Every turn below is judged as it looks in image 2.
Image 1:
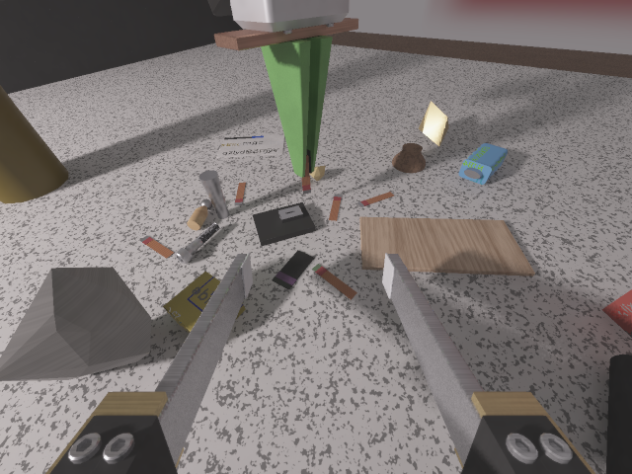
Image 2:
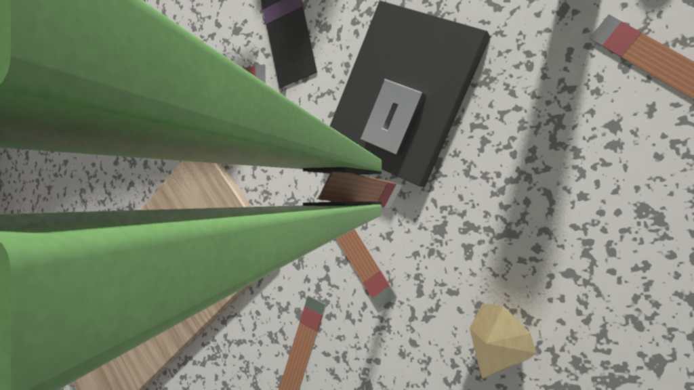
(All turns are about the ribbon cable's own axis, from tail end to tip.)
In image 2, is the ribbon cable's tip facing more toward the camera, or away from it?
away
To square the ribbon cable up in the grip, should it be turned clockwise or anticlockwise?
anticlockwise
